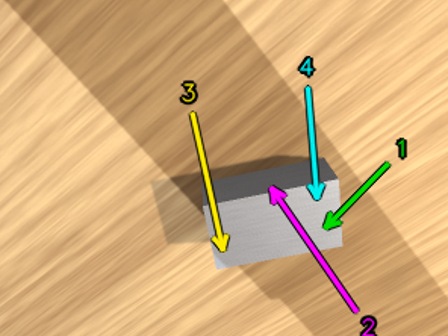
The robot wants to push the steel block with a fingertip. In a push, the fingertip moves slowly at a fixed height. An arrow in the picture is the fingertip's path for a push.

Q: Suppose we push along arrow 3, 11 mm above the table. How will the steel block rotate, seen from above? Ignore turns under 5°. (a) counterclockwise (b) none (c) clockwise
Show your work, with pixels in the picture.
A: The push goes from [192, 114] to [222, 249].
In the picture, it goes mostly down.
The center of mass is at [270, 213].
The push's line passes left of the center of mass.
Pushing down, left of the center of mass, turns it counterclockwise.
Answer: a
